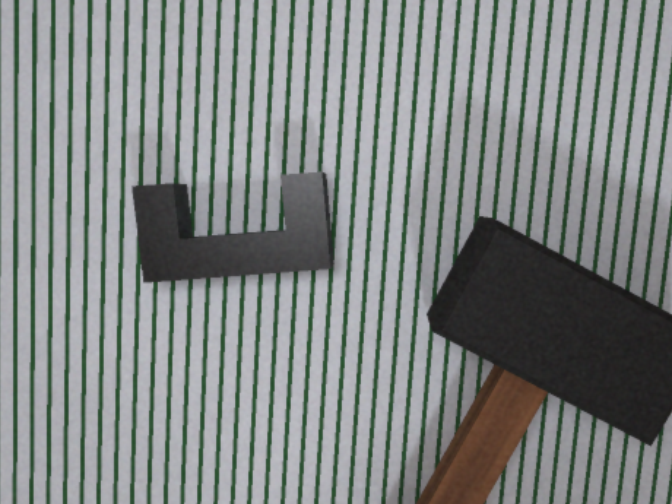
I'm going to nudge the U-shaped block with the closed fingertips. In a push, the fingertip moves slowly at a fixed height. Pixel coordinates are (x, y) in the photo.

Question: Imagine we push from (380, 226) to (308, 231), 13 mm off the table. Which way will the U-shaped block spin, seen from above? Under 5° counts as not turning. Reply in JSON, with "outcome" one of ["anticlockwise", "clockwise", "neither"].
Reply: {"outcome": "neither"}
